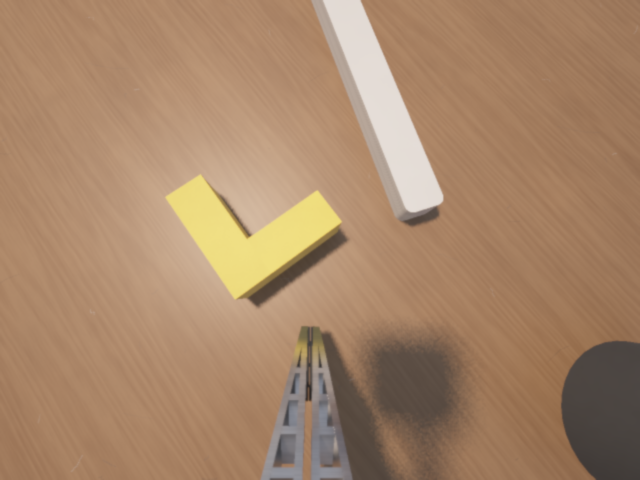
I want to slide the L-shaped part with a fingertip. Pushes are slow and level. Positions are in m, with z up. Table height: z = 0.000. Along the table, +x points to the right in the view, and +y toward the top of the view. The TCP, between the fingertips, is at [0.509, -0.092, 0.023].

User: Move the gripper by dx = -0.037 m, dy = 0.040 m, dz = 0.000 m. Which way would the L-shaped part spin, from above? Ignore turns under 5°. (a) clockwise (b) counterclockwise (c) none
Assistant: a
